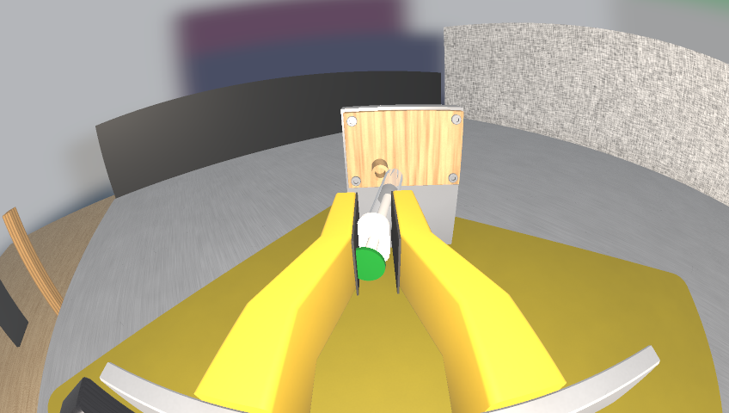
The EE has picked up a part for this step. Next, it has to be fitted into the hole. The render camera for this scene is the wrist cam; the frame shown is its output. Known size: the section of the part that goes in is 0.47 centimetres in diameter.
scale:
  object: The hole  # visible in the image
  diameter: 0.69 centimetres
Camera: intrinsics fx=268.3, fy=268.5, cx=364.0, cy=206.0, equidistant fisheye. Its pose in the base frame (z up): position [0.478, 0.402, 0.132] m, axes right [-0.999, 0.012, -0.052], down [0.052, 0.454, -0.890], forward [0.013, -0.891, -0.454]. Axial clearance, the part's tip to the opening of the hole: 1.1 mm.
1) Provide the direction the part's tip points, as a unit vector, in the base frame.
[-0.22, -0.98, -0.01]

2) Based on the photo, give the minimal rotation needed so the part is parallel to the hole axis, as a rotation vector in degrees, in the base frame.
[0, 0, 11]

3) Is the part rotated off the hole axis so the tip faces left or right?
right

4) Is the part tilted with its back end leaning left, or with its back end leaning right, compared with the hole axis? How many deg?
left, 11°

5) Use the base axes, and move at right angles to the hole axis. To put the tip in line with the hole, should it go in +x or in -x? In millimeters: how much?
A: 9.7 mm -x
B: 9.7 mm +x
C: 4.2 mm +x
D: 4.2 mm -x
B

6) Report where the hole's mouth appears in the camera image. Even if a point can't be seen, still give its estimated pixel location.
[380, 173]

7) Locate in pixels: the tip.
[395, 171]

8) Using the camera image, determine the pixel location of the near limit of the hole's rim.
[379, 168]

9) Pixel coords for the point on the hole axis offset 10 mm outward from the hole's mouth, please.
[381, 178]

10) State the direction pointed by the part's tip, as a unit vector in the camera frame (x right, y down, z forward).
[0.21, -0.45, 0.87]

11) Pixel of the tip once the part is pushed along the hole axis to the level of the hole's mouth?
[395, 170]

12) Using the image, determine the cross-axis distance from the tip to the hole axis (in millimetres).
9.8 mm
